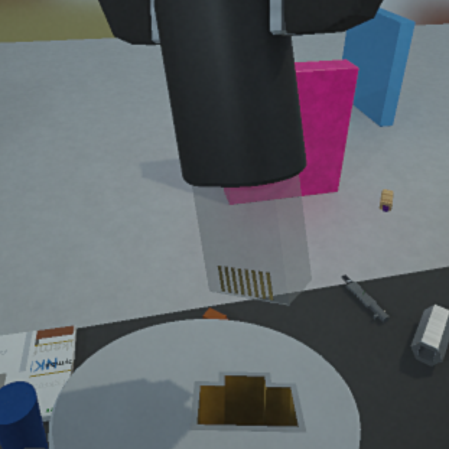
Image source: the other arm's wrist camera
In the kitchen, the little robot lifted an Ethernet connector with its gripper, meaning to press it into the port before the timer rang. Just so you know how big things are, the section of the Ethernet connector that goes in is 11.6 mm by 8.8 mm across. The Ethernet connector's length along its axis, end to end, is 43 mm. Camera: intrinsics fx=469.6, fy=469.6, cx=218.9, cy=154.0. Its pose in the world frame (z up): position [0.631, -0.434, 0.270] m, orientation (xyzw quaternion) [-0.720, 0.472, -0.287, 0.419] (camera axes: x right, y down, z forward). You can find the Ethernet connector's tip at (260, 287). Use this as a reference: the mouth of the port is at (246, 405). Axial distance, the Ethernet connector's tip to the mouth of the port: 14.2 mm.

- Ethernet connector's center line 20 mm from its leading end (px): (238, 135)
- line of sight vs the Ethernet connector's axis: 64 degrees
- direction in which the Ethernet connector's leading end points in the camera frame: [0.15, 0.98, 0.16]
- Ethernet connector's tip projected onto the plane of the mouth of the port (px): (257, 386)
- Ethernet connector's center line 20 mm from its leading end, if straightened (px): (264, 133)
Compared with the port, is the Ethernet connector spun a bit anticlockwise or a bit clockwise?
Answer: clockwise
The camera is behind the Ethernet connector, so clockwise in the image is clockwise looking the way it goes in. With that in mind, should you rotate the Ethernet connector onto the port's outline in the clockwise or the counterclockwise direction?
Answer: Rotate it in the counterclockwise direction.
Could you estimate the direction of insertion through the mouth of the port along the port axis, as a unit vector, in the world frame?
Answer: [-0.30, -0.13, -0.95]
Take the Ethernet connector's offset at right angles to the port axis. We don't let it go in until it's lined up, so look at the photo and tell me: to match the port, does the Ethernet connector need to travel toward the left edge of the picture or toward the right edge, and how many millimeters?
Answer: Toward the left edge, 1.4 mm
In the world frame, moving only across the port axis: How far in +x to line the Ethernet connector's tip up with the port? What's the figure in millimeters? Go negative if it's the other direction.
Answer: -3.9
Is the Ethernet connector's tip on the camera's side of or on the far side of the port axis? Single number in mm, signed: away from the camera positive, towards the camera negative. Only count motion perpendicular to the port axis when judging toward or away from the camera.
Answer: 3.8
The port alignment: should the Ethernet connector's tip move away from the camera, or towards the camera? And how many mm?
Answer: 3.8 mm towards
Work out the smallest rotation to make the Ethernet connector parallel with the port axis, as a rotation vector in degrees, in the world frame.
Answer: [8, 3, -3]
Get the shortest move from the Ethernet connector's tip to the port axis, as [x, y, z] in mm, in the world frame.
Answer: [-3.9, 0.2, 1.2]
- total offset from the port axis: 4.0 mm
